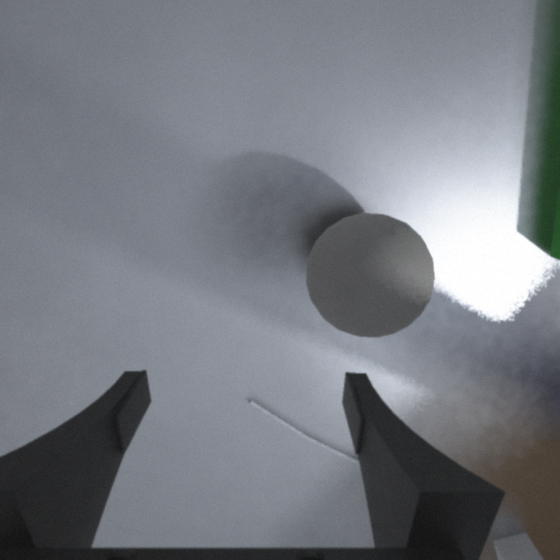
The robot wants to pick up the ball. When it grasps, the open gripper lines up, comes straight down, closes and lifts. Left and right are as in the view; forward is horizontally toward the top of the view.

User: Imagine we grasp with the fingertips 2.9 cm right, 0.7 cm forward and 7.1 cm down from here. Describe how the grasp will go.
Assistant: A finger hits the ball on the way in.
